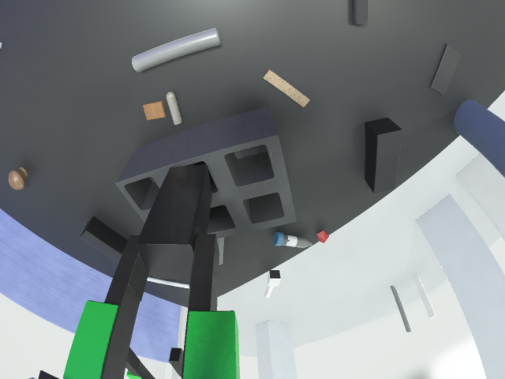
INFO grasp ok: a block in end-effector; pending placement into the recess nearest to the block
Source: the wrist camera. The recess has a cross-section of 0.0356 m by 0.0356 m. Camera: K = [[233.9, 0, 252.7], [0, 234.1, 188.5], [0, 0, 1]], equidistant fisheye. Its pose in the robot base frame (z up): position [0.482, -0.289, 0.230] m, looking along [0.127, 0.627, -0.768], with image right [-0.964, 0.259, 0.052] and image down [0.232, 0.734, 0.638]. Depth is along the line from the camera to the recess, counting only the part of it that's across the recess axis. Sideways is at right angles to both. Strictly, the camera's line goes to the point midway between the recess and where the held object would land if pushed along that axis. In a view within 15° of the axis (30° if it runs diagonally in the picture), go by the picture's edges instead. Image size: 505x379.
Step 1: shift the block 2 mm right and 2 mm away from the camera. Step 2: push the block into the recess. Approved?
Not yet. Swing the block's tail end 5° away from the camera, pivoting on its tip. Turn it 14° counterclockwise, as seen from its tail end. Then make that move, and slide it straight in.

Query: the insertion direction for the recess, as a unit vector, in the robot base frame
[0.00, 0.00, -1.00]

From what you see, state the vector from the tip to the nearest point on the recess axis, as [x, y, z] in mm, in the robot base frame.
[0.0, 3.0, 0.0]

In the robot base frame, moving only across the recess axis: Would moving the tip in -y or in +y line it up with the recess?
+y

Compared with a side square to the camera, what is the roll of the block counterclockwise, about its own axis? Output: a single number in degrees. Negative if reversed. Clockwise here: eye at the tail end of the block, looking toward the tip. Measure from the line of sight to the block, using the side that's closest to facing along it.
24
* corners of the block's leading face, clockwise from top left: [169, 167], [207, 164], [212, 197], [177, 199]
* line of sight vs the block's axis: 34°
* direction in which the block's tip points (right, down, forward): [-0.06, -0.56, 0.82]
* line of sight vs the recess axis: 39°
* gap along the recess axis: 5 mm
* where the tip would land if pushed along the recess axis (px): [192, 179]
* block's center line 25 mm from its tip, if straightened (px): [186, 202]
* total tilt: 5°
